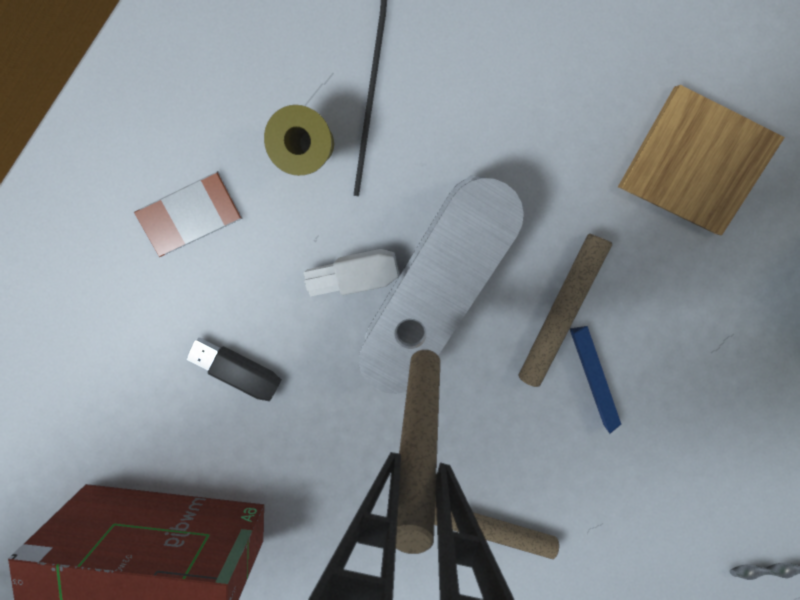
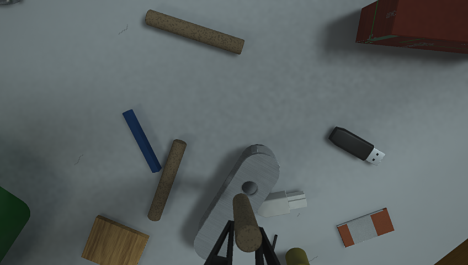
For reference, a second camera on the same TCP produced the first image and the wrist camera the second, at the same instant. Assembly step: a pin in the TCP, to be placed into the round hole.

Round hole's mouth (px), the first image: [410, 333]
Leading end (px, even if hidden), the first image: [425, 360]
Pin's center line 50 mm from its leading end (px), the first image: [417, 463]
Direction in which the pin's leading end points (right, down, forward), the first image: [0.09, -0.50, 0.86]
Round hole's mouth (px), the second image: [249, 188]
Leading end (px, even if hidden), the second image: [240, 201]
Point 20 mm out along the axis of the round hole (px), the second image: [249, 200]
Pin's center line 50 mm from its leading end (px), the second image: [245, 222]
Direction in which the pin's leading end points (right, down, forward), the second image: [-0.02, 0.03, 1.00]
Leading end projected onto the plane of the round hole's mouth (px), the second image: [241, 186]
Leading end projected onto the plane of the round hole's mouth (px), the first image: [425, 338]

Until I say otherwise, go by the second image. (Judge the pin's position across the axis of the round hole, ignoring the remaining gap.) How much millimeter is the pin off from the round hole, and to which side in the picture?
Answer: 6.3 mm to the left

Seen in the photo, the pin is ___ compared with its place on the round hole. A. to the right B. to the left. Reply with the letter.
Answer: B

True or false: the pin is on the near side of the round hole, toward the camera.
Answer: True

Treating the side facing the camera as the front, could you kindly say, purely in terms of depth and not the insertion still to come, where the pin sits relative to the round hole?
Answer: In front of it

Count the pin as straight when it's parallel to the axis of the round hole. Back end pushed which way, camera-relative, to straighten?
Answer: Away from the camera.

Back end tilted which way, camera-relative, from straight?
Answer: Toward the camera.

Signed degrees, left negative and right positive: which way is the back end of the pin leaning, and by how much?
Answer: +3°

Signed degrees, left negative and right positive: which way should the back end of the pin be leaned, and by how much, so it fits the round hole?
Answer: -3°

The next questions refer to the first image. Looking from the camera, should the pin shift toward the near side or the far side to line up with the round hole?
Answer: Near side

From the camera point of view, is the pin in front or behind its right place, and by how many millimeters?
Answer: Behind, 1.7 mm

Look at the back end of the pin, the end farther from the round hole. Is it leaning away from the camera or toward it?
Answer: Away

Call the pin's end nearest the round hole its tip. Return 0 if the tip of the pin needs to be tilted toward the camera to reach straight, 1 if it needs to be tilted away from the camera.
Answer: 1
